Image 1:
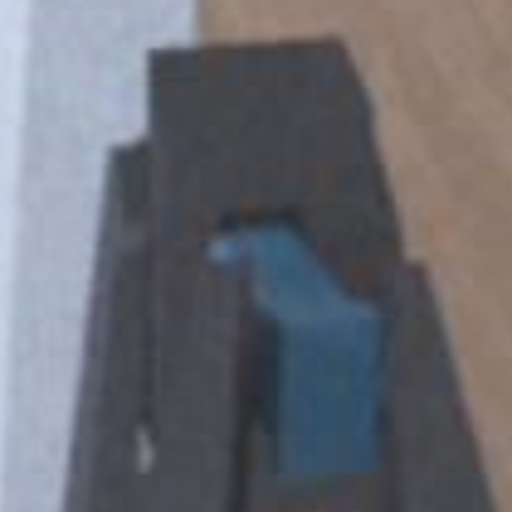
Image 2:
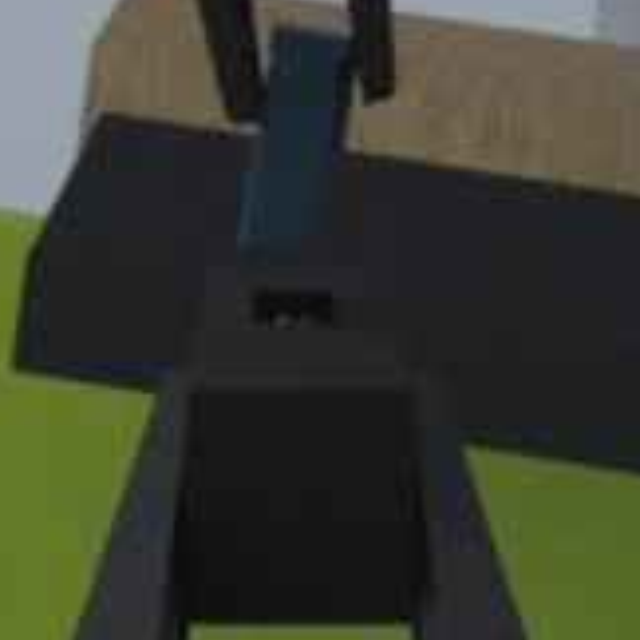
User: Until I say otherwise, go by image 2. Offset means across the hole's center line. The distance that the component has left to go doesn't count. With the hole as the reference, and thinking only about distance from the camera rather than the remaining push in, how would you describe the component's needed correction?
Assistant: Closer to the camera
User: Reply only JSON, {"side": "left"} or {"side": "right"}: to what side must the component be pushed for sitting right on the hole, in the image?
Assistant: {"side": "right"}
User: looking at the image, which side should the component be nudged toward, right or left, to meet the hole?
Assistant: right
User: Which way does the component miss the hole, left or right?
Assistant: left
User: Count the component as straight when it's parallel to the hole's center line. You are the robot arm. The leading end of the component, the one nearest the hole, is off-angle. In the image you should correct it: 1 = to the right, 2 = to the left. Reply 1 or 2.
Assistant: 1
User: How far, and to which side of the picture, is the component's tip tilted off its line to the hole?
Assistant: 10° to the left
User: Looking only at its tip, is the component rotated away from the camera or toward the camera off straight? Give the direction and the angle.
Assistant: Toward the camera, 4°
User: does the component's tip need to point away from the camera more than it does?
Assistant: yes
